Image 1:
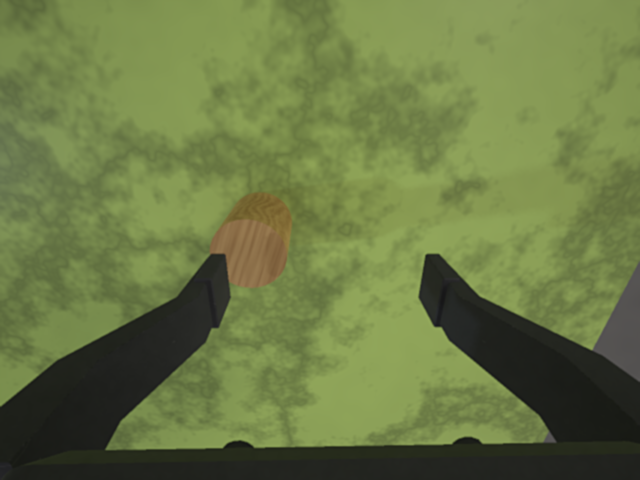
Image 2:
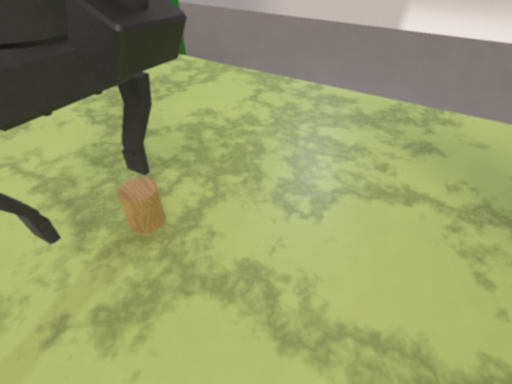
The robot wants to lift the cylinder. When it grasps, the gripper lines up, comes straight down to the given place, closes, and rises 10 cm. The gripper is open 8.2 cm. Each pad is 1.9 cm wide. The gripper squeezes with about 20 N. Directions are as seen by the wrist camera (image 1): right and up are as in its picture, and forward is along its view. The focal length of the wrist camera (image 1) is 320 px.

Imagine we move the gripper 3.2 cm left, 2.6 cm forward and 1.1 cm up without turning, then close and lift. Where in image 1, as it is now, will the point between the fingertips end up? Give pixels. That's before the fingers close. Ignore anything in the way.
(262, 248)

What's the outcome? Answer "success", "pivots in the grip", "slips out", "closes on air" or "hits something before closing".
success
